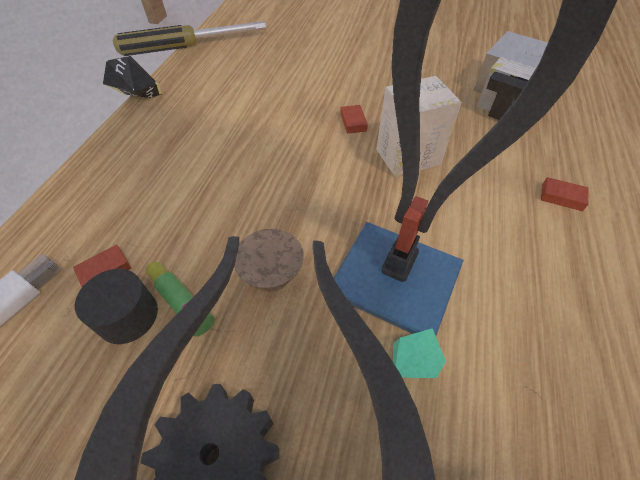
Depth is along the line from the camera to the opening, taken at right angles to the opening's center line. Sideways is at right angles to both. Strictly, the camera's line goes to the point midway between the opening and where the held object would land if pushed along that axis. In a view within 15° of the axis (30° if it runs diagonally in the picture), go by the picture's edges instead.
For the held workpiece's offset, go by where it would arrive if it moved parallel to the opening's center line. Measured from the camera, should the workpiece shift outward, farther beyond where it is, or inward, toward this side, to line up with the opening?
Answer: Inward
